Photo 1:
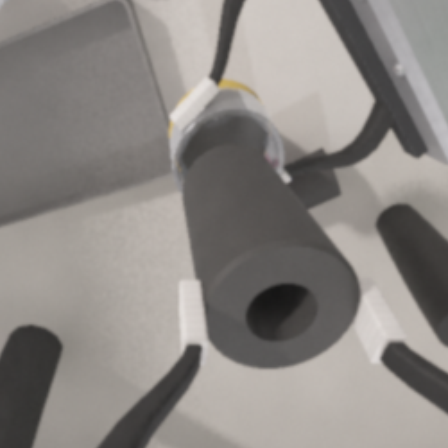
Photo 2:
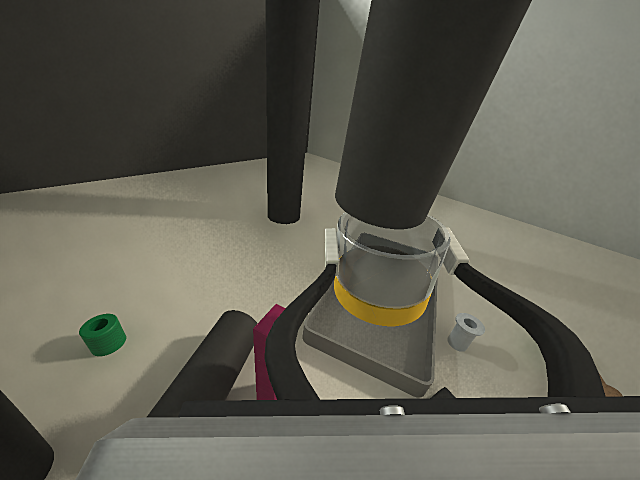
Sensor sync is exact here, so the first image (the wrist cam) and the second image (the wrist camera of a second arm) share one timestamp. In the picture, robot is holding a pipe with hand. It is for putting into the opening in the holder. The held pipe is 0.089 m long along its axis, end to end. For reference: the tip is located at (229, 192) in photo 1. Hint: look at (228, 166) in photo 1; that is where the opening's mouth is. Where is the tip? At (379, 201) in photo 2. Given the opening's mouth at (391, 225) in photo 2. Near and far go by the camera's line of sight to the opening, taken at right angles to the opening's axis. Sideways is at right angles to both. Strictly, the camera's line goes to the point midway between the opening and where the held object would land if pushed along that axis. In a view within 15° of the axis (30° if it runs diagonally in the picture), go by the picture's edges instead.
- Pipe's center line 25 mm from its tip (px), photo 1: (239, 215)
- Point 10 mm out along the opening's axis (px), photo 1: (231, 177)
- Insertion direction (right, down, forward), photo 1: [-0.02, -0.68, 0.73]
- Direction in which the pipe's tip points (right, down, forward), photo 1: [-0.02, -0.56, 0.83]
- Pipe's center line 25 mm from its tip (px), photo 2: (399, 143)
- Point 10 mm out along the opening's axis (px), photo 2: (396, 204)
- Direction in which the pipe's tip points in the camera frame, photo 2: [-0.13, 0.77, 0.62]
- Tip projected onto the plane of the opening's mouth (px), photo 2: (377, 219)
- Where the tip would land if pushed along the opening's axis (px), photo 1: (226, 182)
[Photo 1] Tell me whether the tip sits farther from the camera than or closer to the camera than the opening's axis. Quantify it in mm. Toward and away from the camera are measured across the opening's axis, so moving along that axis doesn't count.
7.1 mm farther
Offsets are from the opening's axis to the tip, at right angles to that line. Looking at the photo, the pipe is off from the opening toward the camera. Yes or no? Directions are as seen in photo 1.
No
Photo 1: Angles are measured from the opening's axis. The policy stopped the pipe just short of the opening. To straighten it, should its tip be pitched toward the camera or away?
Its tip should be pitched toward the camera.
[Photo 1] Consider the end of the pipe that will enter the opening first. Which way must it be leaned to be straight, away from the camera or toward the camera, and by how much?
Toward the camera, 8°
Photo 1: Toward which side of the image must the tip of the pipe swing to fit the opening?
Right
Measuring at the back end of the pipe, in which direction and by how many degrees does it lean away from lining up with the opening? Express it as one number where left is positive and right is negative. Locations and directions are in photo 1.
-3°
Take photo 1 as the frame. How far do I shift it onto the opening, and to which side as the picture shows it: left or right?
2.7 mm to the right
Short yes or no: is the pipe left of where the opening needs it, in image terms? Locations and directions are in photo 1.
Yes
